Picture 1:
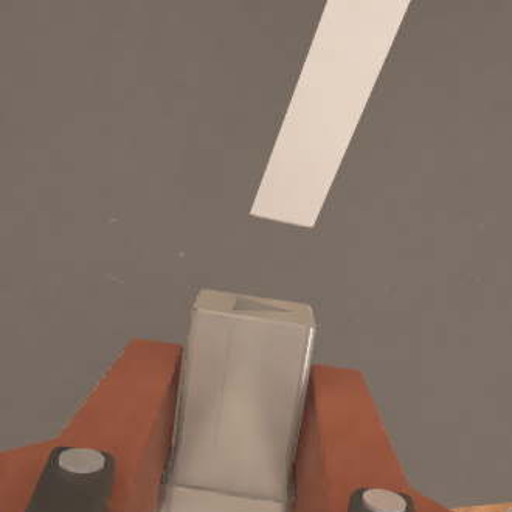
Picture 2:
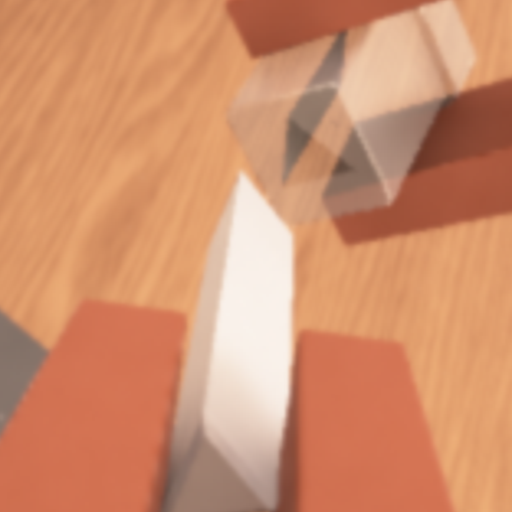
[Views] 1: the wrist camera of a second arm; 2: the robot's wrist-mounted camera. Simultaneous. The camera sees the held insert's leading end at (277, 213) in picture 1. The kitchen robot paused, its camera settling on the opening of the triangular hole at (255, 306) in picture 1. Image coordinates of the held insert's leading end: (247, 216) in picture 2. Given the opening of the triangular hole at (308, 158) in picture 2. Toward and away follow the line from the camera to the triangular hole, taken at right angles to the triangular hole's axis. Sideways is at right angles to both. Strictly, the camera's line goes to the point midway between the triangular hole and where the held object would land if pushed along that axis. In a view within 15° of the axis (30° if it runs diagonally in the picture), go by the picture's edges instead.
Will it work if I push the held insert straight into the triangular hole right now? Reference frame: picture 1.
No. Swing the held insert's tail end 11 degrees to the left and 25 degrees away from the viewer, pivoting on its tip. Roll it 15 degrees anticlockwise, as seen from its tail end. Move the held insert 1.3 mm to the left and 2.8 mm toward the viewer. Then slide it straight in.
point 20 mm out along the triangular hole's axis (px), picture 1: (274, 172)
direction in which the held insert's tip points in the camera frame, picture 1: [-0.32, 0.71, 0.63]
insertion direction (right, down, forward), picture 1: [-0.15, 0.95, 0.27]
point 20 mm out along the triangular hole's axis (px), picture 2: (255, 249)
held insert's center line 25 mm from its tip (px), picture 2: (240, 277)
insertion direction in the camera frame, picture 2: [0.30, -0.62, 0.72]
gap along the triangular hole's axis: 14.0 mm
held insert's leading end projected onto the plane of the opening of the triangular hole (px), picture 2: (285, 154)
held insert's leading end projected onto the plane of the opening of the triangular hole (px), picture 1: (263, 303)

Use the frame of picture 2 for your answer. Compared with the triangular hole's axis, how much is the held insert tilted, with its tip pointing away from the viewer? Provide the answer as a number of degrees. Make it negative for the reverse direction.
26

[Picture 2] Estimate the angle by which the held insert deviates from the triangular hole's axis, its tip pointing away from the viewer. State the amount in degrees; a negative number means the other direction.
26
